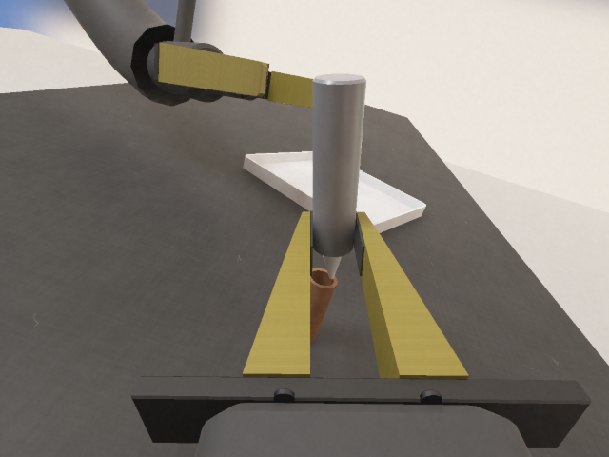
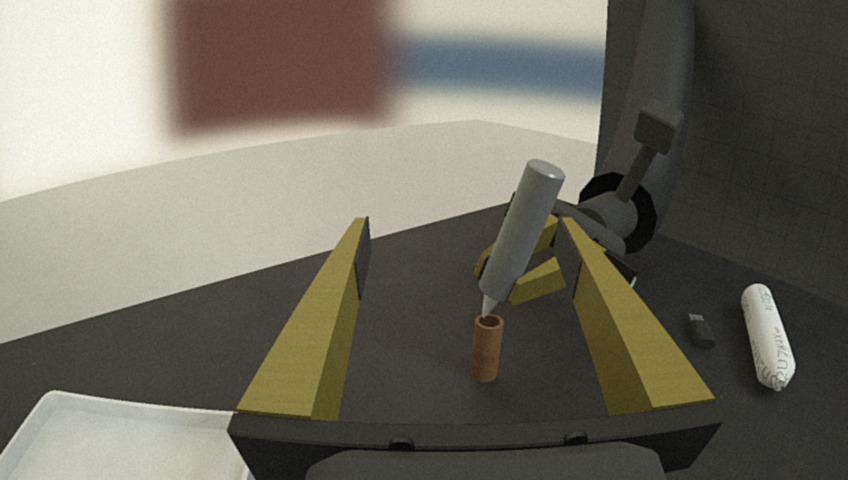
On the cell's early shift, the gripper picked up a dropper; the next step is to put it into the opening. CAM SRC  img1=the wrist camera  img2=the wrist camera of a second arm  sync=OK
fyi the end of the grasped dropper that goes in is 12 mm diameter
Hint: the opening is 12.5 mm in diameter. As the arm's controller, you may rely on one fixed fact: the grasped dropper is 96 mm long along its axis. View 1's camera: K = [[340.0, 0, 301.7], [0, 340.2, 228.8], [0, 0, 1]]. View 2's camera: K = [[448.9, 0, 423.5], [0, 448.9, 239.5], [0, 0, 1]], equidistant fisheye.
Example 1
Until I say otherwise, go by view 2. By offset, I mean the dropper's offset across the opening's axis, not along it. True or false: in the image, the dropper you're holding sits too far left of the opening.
True

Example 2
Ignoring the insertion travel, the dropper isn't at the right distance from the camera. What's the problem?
It's too far from the camera.

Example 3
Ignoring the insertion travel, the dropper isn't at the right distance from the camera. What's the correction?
Bring it closer to the camera.

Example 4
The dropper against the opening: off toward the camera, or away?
away

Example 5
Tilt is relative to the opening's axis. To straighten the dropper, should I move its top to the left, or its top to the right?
Top to the left

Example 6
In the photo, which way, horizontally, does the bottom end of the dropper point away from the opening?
Left

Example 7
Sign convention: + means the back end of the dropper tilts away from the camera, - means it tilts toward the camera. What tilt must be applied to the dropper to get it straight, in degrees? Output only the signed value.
+6

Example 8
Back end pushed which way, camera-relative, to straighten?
Away from the camera.
